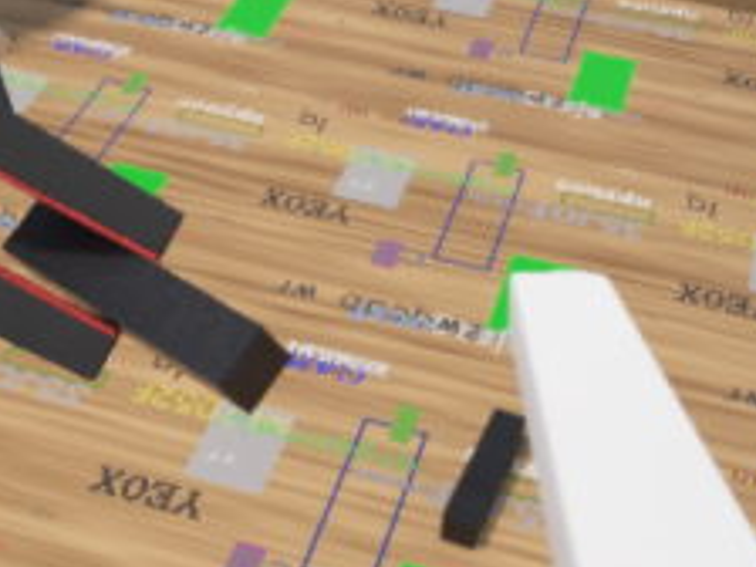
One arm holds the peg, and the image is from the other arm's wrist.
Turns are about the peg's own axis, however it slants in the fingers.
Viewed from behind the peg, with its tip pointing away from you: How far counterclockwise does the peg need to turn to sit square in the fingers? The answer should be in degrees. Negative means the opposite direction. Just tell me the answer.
-12
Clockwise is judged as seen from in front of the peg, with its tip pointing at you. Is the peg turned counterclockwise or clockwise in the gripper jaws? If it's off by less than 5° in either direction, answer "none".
Clockwise
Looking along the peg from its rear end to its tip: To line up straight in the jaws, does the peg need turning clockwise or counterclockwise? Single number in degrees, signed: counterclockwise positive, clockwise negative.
-12
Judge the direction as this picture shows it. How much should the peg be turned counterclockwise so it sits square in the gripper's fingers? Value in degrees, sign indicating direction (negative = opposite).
12
